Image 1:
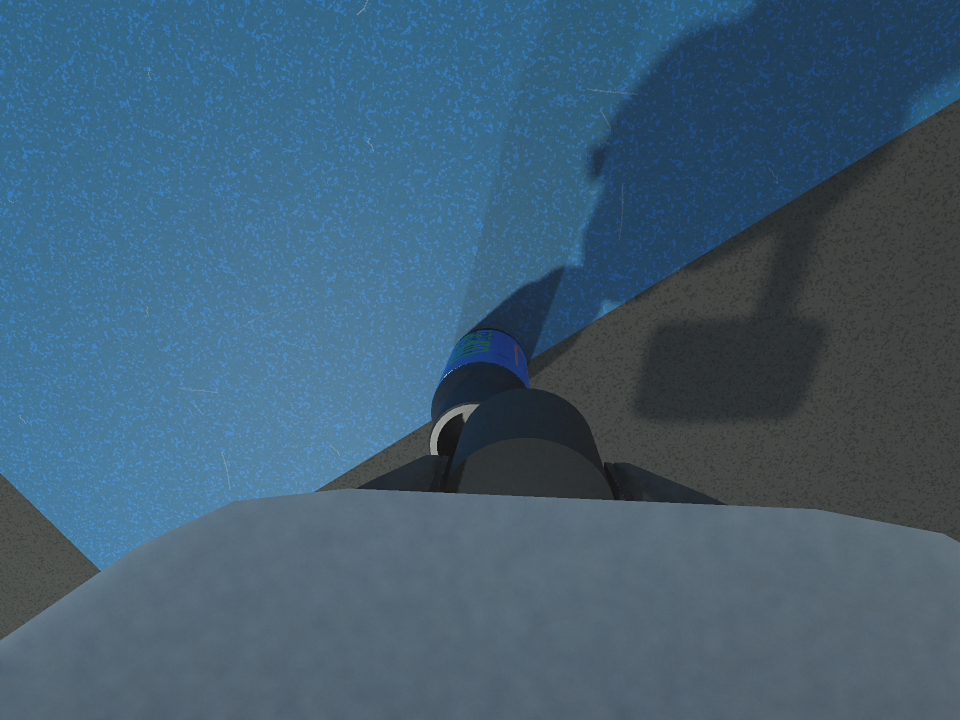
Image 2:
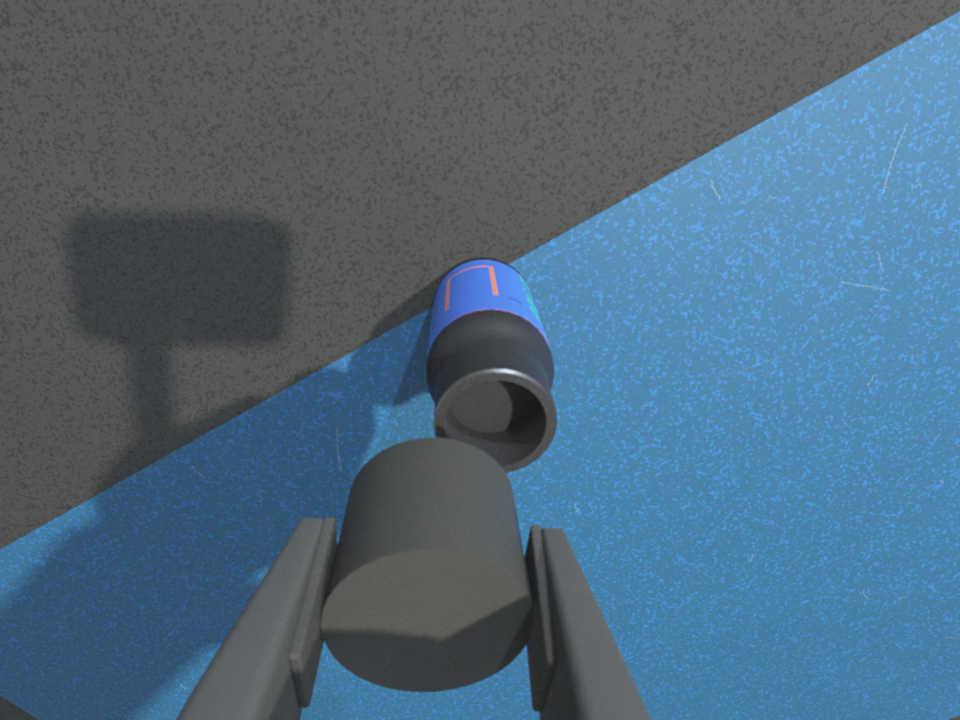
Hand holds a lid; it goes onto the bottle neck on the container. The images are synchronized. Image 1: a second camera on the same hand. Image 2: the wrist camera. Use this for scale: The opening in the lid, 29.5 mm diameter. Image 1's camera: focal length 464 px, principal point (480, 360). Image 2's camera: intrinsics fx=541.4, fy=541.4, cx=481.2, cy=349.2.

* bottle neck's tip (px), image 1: (476, 447)
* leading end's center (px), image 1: (525, 451)
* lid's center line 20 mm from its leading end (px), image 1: (526, 494)
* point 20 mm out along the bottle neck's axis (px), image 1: (471, 484)
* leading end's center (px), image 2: (432, 504)
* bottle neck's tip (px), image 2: (495, 425)
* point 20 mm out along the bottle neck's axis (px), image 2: (501, 480)
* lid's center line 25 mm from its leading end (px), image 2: (429, 608)
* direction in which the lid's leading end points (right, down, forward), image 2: [-0.06, -0.44, 0.89]
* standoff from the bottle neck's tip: 17.7 mm
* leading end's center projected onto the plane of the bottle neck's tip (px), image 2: (435, 453)
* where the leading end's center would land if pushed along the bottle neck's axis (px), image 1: (523, 422)

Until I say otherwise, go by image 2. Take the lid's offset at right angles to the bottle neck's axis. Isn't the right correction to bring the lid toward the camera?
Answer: Yes

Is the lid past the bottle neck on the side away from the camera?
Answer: Yes

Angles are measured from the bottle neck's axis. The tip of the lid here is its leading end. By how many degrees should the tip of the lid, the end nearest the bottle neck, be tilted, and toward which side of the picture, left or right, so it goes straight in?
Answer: 2° to the right

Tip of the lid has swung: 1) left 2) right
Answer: 1

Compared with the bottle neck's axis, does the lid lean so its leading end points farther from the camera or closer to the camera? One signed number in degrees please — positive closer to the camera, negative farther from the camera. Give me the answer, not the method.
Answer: 1
